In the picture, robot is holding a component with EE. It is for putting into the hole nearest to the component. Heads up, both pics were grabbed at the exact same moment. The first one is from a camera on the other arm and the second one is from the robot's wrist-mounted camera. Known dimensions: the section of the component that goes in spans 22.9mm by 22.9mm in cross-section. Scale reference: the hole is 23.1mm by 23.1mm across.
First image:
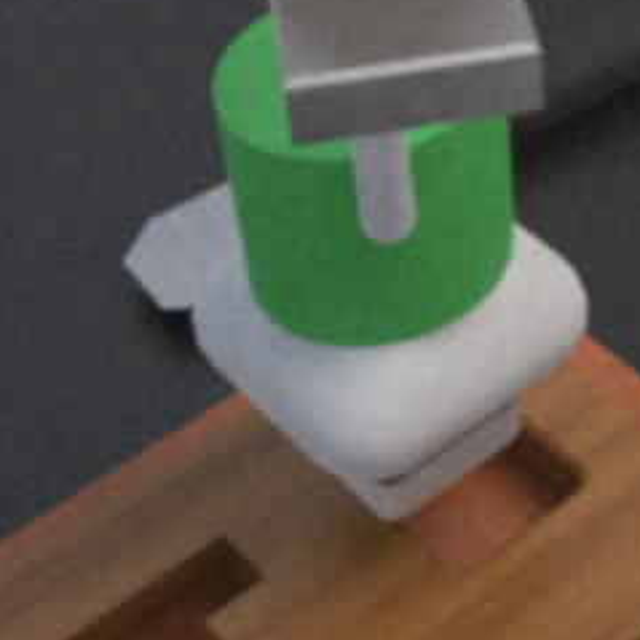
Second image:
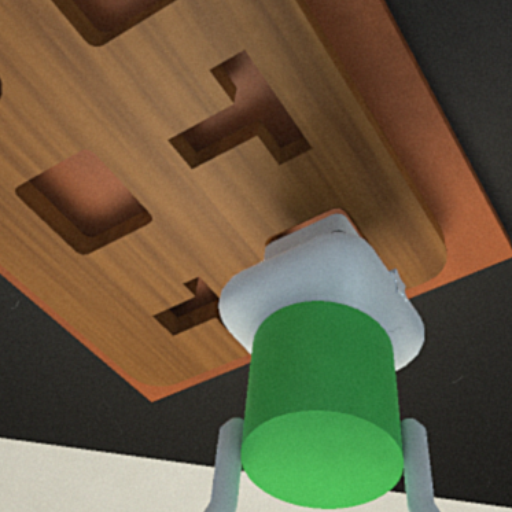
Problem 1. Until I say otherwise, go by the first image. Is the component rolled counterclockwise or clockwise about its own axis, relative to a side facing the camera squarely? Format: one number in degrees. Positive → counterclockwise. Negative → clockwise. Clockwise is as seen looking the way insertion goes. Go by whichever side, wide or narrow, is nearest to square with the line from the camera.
33
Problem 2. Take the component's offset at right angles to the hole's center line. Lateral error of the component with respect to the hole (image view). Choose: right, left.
Left
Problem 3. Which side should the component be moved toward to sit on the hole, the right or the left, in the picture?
right
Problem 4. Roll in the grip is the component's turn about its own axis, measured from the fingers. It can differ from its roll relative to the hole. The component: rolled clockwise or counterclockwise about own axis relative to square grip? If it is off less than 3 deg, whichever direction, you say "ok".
Counterclockwise
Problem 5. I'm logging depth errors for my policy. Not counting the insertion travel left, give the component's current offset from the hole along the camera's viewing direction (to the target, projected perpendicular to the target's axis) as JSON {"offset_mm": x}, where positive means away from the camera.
{"offset_mm": -0.6}
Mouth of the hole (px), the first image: (468, 473)
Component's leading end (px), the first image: (404, 431)
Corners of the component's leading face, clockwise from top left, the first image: (288, 428), (416, 345), (521, 433), (391, 526)
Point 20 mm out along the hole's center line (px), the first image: (459, 373)
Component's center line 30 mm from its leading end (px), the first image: (383, 266)
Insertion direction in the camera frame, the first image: [0.06, 0.76, 0.64]
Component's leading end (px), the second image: (324, 258)
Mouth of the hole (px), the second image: (324, 254)
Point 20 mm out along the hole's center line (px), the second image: (323, 306)
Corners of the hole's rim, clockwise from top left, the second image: (265, 242), (340, 207), (381, 266), (309, 297)
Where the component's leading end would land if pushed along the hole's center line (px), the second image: (324, 231)
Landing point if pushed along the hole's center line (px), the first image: (410, 483)
